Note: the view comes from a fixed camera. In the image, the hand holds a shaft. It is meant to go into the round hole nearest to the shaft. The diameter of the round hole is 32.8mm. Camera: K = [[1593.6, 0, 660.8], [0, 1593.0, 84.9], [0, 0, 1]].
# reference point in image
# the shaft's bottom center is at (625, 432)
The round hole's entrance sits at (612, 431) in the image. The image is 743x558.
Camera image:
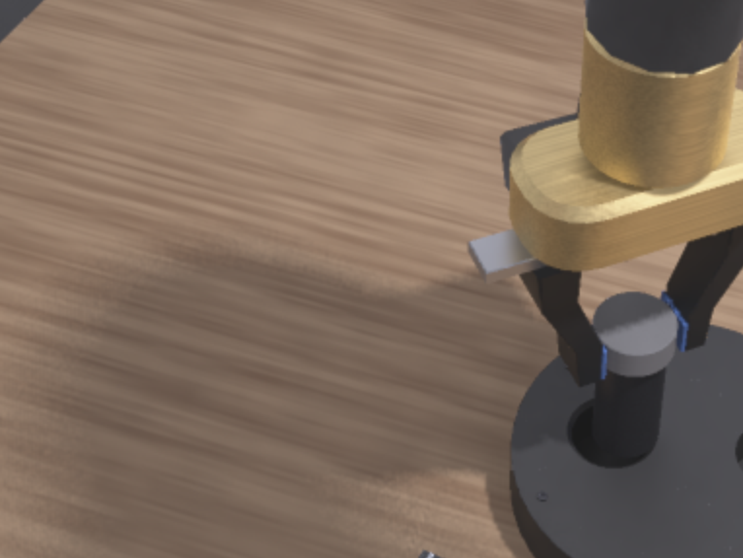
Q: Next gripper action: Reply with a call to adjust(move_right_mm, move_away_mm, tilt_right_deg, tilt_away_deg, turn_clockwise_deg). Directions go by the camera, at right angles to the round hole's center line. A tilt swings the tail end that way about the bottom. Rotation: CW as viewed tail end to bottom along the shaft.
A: adjust(-5.2, 0.0, 0, 0, 0)
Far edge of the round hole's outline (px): (615, 399)
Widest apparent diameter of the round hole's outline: 81 px
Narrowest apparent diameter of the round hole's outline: 65 px
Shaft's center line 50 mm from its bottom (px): (632, 349)
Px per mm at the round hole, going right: 2.5
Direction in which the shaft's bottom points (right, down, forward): [-0.07, 0.77, 0.63]
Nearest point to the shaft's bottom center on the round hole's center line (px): (612, 431)
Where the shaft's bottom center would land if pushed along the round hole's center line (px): (625, 432)
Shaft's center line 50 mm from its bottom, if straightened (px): (633, 349)
